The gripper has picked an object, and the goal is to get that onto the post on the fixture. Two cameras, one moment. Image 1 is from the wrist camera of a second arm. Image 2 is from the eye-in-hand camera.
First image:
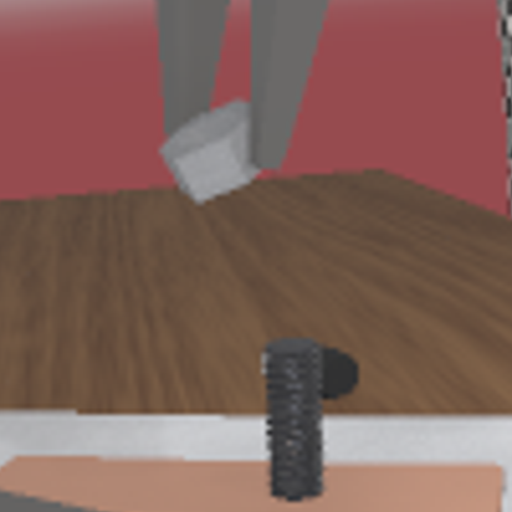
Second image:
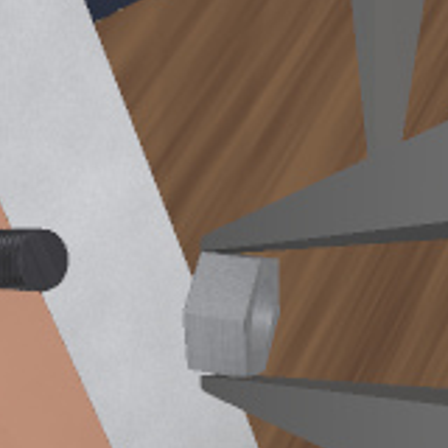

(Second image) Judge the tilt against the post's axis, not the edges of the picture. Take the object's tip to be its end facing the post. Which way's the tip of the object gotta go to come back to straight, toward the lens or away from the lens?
Away
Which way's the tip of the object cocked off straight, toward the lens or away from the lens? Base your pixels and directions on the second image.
Toward
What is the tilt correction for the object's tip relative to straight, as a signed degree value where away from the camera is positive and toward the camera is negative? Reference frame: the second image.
+27°
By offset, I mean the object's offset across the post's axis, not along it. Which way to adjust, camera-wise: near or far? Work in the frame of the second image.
Near.
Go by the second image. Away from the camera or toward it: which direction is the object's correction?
Toward the camera.
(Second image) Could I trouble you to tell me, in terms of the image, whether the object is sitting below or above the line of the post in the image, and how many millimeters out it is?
Below, 6.2 mm
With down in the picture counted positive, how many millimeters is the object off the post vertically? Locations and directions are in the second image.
6.2 mm
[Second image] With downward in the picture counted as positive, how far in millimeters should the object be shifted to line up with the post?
-6.2 mm
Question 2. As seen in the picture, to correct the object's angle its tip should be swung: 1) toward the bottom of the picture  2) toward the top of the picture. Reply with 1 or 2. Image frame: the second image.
1
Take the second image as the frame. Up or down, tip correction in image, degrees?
Down 5°
